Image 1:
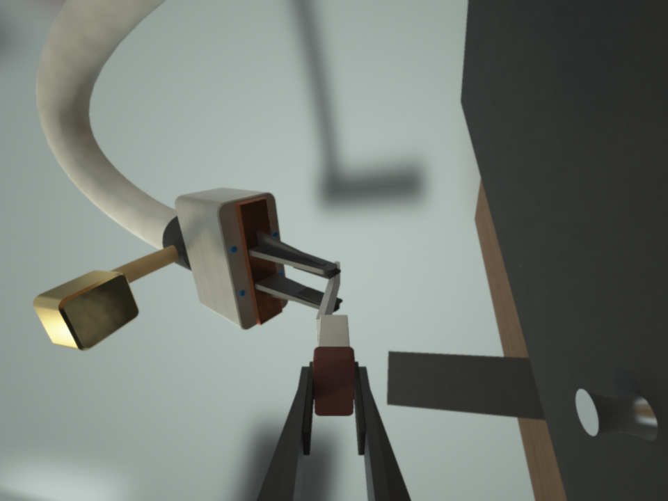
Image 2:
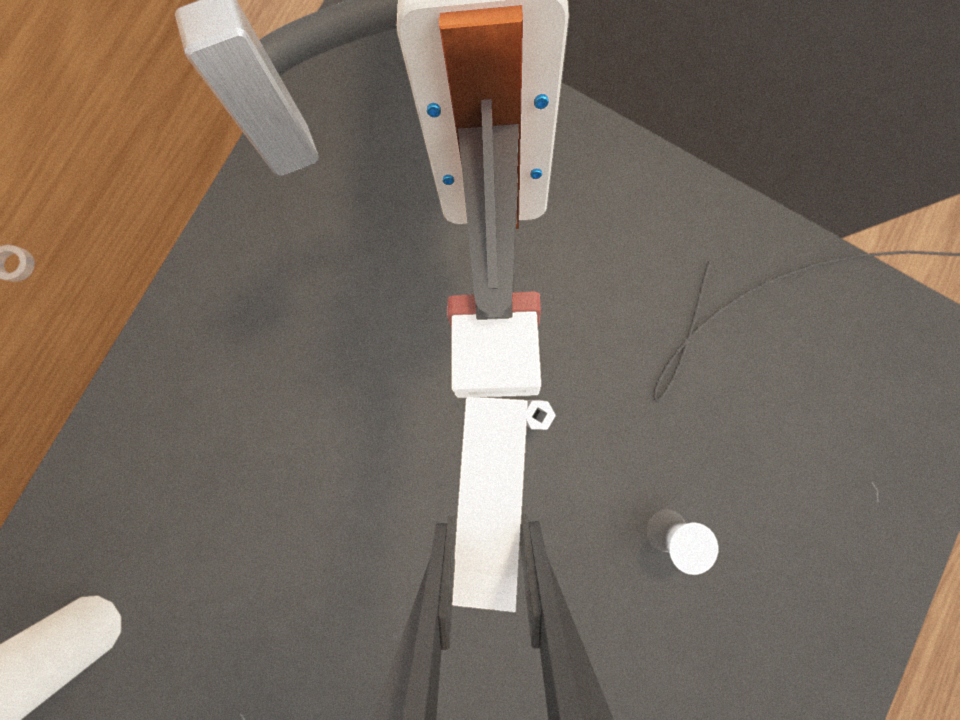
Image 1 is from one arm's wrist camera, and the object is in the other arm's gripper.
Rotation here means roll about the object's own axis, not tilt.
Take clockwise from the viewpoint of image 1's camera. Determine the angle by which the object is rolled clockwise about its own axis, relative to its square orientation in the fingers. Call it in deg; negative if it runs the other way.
4
